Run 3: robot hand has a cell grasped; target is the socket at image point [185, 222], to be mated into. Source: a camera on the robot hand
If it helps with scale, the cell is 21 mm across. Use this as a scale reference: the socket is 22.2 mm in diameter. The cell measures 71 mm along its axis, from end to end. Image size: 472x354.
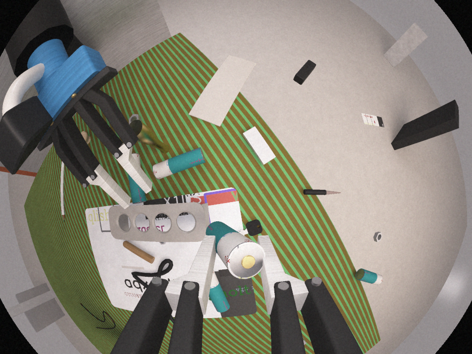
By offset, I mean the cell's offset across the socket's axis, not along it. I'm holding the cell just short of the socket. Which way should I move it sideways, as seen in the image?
Left.

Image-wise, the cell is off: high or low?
Low

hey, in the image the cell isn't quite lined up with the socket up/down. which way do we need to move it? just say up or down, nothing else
up

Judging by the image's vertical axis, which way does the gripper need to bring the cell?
Up

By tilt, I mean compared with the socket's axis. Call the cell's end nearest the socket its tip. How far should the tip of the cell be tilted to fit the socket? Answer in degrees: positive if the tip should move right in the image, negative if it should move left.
+19°

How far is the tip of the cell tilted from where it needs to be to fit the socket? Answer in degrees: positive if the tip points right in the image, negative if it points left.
-19°

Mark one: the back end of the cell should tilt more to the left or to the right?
left
